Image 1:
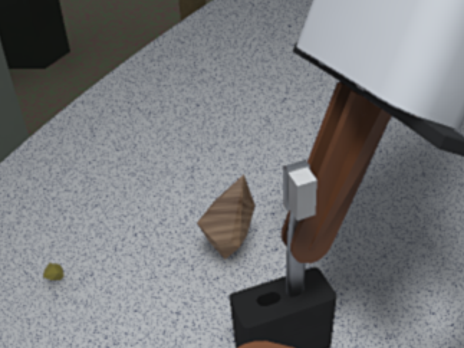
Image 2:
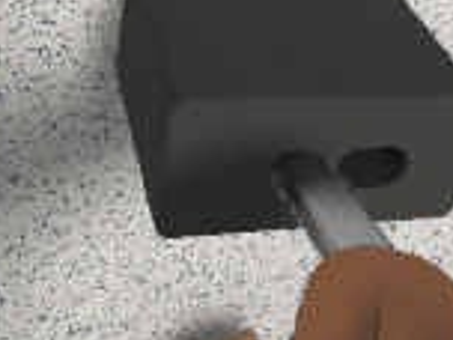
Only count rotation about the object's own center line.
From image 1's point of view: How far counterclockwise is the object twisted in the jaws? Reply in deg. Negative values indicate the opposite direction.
0

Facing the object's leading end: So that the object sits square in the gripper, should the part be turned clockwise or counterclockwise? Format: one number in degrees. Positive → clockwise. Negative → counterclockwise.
0
